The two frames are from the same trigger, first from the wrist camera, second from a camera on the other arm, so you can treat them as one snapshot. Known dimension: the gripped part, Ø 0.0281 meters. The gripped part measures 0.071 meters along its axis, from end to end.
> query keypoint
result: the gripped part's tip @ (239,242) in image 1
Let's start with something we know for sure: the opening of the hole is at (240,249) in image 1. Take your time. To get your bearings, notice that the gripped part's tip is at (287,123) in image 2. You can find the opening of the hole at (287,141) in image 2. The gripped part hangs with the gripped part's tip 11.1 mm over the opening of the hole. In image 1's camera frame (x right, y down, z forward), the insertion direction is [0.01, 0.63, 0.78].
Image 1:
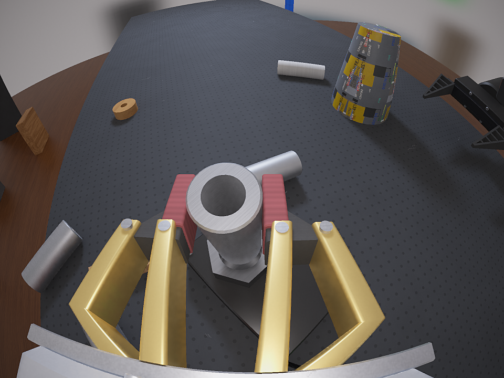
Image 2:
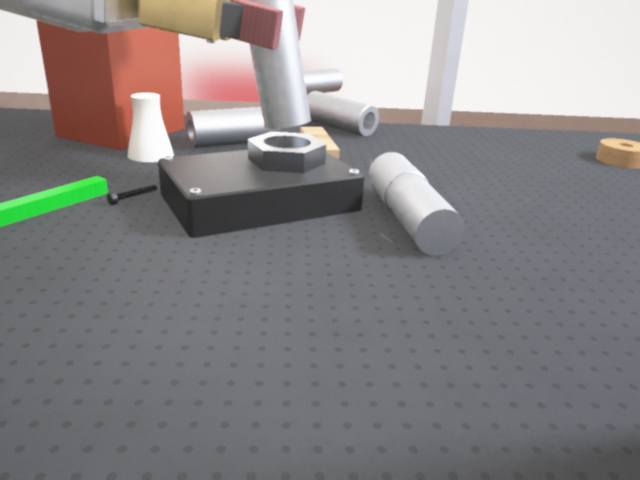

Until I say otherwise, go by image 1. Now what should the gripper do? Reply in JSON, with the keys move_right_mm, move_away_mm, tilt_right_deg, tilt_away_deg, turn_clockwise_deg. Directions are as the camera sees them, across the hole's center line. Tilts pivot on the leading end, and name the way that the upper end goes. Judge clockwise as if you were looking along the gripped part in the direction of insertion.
{"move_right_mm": 0.1, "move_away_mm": 0.1, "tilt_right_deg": 3, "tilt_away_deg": 12, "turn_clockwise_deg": 0}
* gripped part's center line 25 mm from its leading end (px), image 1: (235,231)
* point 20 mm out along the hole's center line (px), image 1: (238,235)
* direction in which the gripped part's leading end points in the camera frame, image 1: [0.03, 0.46, 0.89]
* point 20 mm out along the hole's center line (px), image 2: (287,108)
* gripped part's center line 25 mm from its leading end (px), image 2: (280,80)
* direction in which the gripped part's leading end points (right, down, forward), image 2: [0.14, 0.92, 0.37]
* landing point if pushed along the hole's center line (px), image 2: (287,141)
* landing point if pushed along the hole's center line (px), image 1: (240,249)

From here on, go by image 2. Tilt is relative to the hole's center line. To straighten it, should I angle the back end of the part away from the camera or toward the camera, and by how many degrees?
Toward the camera, 5 degrees

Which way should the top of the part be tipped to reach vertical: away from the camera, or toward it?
toward

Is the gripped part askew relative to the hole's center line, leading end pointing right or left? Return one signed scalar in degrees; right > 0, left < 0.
+11

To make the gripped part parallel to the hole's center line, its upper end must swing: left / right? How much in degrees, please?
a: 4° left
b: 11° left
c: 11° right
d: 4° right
c
